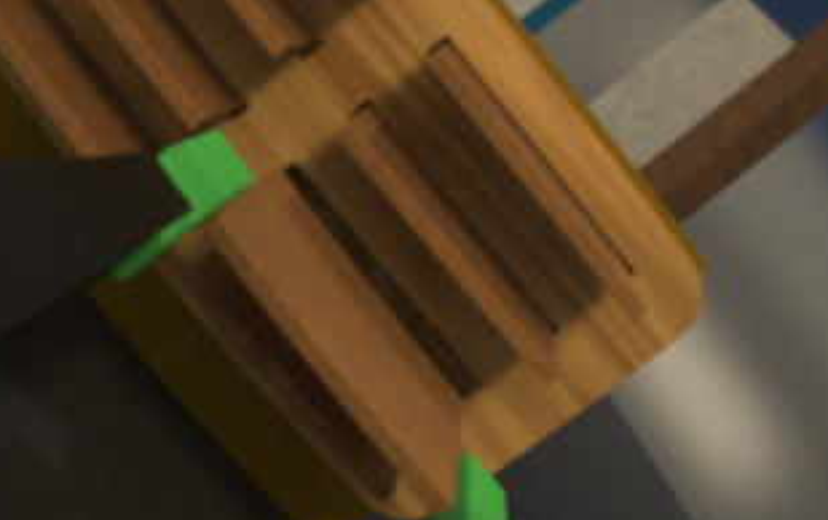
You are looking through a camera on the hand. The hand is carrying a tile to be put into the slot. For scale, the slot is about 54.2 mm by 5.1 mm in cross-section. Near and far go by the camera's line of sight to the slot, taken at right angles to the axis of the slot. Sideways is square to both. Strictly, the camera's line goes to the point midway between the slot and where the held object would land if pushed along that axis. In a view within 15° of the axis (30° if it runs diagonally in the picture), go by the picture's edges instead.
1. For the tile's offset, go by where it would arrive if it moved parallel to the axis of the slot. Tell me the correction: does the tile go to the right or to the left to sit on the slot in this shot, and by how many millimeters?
To the right, 2 millimeters
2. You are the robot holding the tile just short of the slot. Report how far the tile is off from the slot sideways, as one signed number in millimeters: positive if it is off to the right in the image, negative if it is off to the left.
-2 mm
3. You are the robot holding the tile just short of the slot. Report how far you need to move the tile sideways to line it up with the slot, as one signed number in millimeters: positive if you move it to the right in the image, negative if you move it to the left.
+2 mm
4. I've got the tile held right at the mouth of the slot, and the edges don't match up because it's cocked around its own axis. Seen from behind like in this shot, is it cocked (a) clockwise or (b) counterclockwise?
a
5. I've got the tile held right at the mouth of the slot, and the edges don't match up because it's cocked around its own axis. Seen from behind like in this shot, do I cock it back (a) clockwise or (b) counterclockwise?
b
